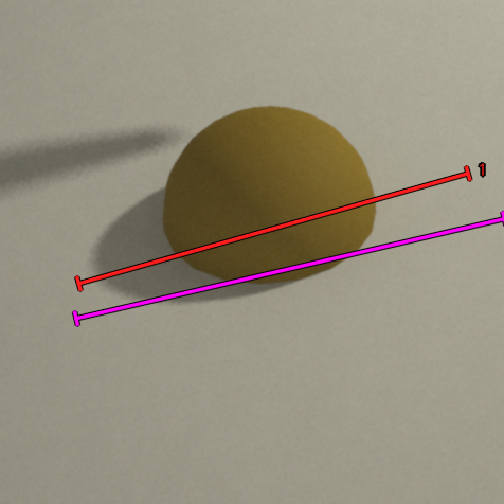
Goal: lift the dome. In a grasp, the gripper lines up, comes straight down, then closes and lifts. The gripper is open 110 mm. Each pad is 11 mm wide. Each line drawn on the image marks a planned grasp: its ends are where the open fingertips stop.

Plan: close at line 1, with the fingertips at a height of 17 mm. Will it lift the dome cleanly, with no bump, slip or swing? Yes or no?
No
